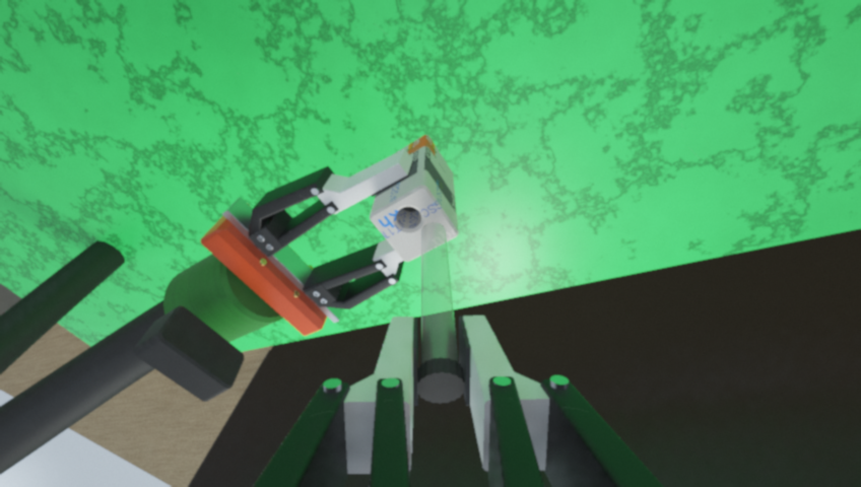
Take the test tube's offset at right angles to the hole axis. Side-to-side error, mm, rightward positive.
14.2 mm

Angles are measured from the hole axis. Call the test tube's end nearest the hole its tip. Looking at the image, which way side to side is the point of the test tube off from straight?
Left

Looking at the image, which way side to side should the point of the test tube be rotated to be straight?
Right

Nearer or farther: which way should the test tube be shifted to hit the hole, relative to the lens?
Nearer
